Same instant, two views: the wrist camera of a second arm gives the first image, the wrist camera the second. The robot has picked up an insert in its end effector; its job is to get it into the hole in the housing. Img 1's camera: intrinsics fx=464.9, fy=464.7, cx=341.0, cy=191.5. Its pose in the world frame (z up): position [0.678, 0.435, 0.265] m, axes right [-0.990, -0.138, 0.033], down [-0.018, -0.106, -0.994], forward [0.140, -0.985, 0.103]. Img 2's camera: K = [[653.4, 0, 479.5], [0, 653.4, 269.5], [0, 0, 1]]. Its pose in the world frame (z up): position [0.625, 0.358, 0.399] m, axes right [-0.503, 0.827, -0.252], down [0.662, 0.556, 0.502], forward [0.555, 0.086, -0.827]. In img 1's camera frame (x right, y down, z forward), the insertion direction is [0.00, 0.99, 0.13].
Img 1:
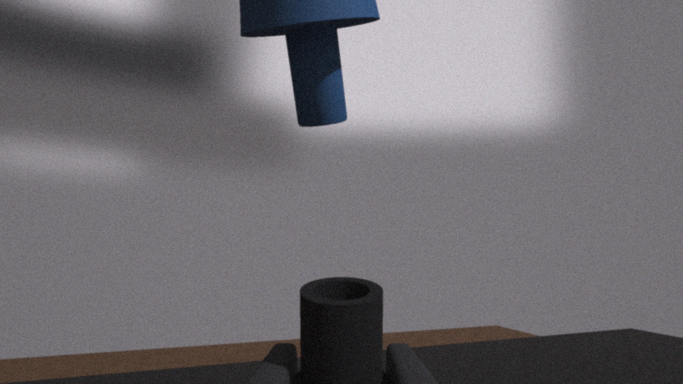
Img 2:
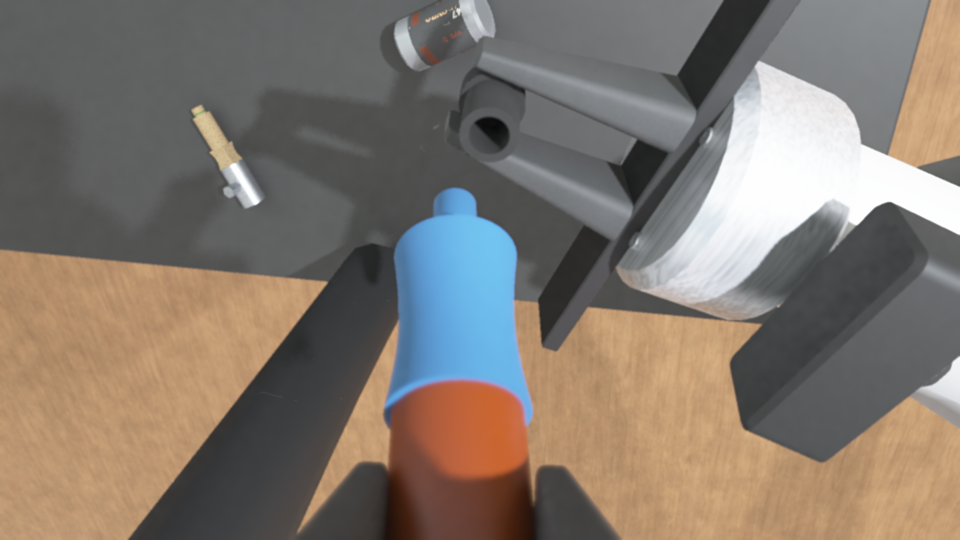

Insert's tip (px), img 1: (322, 122)
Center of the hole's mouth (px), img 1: (341, 289)
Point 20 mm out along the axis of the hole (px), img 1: (341, 172)
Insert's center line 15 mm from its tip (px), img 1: (311, 31)
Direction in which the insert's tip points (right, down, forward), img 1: [0.12, 0.96, 0.27]
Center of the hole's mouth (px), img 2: (489, 135)
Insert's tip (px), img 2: (454, 203)
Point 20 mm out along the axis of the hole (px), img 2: (485, 179)
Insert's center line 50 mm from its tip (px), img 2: (458, 426)
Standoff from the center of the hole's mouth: 28 mm
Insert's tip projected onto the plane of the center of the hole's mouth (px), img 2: (464, 139)
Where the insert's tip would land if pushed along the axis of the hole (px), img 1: (323, 280)

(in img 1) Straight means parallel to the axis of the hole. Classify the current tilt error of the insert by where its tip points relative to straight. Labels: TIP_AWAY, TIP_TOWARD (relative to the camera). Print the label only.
TIP_AWAY

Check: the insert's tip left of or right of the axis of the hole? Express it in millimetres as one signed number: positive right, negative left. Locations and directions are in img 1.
-3

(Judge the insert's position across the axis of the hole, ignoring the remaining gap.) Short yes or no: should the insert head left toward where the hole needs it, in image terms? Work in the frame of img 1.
No

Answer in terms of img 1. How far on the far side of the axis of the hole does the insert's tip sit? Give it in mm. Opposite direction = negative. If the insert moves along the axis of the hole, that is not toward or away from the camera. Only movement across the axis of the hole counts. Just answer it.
+5

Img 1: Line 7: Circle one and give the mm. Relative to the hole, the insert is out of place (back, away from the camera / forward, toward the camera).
Back, away from the camera, 5 mm

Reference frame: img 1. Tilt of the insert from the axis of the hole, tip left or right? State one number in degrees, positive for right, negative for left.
+7

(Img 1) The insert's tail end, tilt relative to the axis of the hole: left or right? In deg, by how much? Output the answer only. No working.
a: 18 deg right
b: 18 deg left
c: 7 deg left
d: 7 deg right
c

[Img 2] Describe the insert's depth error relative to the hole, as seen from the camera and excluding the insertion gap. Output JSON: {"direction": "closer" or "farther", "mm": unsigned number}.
{"direction": "farther", "mm": 2}

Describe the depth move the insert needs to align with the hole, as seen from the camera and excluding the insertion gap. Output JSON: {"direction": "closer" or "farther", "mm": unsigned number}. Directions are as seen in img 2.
{"direction": "closer", "mm": 2}
